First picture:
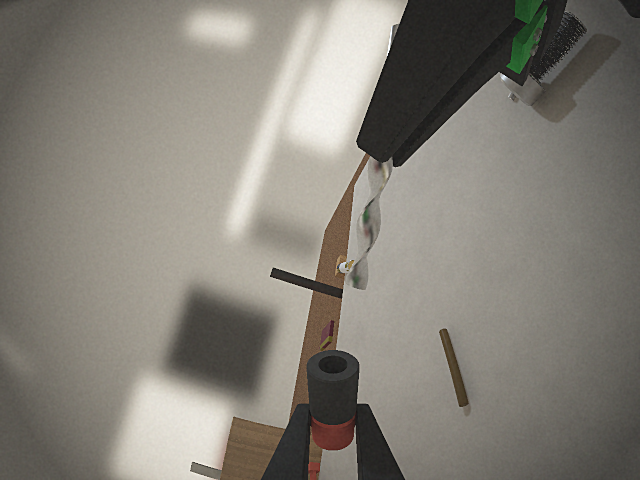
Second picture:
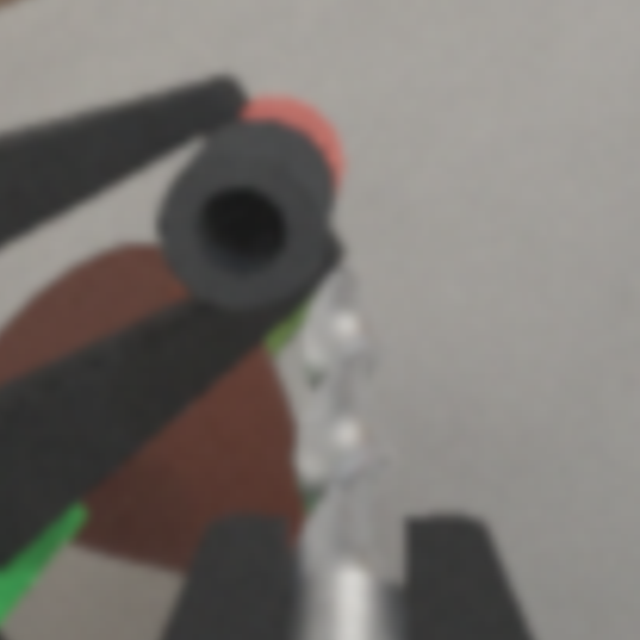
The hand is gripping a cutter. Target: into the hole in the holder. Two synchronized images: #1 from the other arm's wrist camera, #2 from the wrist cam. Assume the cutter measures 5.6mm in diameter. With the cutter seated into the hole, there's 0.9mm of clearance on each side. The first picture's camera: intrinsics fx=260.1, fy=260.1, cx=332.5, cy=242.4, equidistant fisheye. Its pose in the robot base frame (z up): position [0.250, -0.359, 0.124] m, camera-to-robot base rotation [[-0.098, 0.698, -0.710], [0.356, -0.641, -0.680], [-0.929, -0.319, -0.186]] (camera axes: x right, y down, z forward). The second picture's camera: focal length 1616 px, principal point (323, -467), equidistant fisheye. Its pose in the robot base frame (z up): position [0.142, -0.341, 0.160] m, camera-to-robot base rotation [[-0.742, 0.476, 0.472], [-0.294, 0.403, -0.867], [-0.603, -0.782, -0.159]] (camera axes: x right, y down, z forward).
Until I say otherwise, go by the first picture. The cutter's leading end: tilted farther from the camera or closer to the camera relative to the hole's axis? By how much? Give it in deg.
3 degrees farther
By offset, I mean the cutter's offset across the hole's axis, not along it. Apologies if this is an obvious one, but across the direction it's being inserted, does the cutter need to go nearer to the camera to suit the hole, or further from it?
nearer
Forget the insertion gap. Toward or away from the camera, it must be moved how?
Toward the camera
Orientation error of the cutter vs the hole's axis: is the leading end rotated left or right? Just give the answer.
left
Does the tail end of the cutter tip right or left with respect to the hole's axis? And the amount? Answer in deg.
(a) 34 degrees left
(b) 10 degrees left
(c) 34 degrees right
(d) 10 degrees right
d
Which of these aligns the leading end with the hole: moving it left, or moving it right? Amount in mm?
5 mm left
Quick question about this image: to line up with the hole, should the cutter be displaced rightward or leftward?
It should be displaced leftward.
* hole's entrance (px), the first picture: (333, 364)
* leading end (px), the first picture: (355, 285)
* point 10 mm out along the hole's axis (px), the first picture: (333, 331)
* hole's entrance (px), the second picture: (240, 230)
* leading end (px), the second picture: (347, 303)
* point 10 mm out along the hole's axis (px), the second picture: (225, 259)
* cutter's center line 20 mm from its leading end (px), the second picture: (347, 451)
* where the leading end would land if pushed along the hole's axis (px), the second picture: (357, 242)
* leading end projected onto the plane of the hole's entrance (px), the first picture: (353, 347)
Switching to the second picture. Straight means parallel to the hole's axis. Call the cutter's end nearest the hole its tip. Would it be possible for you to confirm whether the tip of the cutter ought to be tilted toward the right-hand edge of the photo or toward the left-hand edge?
It ought to be tilted toward the right-hand edge.
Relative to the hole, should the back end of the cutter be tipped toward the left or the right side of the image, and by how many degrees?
Toward the left side, 2 degrees
